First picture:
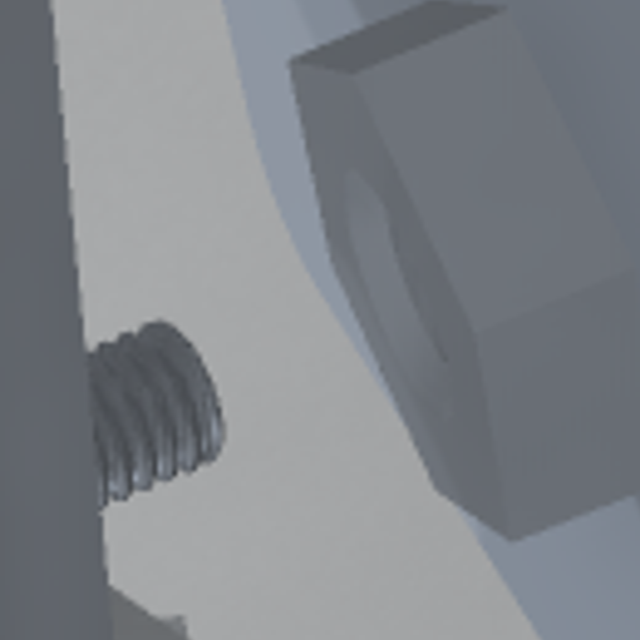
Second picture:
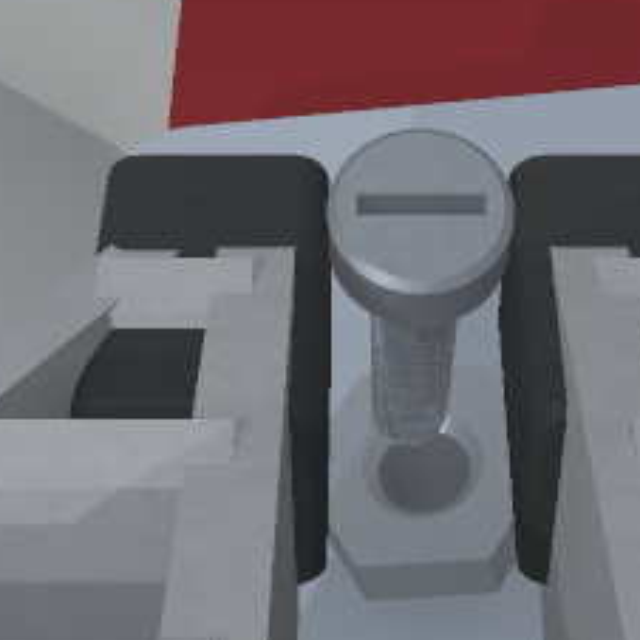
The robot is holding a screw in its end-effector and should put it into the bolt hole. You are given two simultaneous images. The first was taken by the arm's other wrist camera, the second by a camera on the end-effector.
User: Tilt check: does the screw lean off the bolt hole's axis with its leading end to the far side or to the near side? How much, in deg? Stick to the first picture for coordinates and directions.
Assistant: 14° to the far side
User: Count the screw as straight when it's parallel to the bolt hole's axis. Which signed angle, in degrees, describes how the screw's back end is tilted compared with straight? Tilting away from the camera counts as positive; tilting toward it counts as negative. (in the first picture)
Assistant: -14°
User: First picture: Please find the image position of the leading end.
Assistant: (187, 390)
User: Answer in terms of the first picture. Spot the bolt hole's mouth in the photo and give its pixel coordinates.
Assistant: (396, 295)
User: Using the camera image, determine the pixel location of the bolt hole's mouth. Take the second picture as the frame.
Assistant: (422, 463)
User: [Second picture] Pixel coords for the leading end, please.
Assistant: (408, 411)
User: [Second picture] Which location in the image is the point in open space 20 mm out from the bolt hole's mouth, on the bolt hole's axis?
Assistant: (367, 235)
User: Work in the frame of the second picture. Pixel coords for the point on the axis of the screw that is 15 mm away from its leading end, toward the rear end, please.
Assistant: (416, 283)
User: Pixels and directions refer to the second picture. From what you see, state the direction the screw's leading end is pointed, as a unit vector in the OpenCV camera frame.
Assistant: [0.00, 0.41, 0.91]
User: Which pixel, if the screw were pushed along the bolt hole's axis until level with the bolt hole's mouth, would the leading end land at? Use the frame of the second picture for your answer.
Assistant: (422, 468)
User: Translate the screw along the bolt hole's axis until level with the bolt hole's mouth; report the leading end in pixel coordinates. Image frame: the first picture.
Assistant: (401, 302)
